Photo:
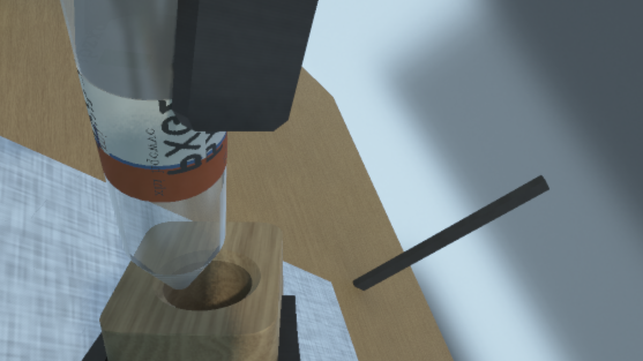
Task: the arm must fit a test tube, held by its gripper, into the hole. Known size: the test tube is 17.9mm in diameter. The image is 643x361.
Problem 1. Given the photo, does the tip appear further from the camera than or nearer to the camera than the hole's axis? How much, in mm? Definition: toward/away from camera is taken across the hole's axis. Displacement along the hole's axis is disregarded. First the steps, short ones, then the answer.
Tip at x=179, y=280, hole at x=207, y=277
Gap along the axis ≈ 2.8 mm
Pushed straight in, it lands at x=181, y=291
Its miss has a component of 10.5 px nearer to the camera
Scale that way ≈ 2.76 px/mm
Offset = 10.5 / 2.76 = 3.8 mm
So: Nearer, 3.8 mm
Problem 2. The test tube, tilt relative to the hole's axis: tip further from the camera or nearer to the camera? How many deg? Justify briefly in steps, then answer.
If it were straight, the test tube would be seen about 56° from end-on
It's seen about 32° from end-on
Its back end leans 56 - 32 = 24° nearer to the camera, so its tip points further from the camera
So: Further, 24°
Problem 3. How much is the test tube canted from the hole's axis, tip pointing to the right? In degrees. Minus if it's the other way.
-1
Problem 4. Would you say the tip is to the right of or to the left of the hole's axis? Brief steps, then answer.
Tip at x=179, y=280, hole at x=207, y=277
Gap along the axis ≈ 2.8 mm
Pushed straight in, it lands at x=181, y=291
Its miss has a component of 27.6 px to the left
Scale that way ≈ 4.92 px/mm
Offset = 27.6 / 4.92 = 5.6 mm
So: Left
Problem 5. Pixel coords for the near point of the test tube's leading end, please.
x=180, y=289
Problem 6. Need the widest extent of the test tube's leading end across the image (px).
23 px
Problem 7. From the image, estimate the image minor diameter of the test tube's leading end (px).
19 px
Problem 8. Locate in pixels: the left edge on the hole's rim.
x=161, y=282
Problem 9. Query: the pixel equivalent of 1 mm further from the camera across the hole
2.7
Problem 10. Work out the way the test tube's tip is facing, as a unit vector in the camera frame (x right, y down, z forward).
[-0.12, 0.63, 0.77]
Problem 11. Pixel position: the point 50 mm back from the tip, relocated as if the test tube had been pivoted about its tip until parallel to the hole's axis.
x=148, y=14
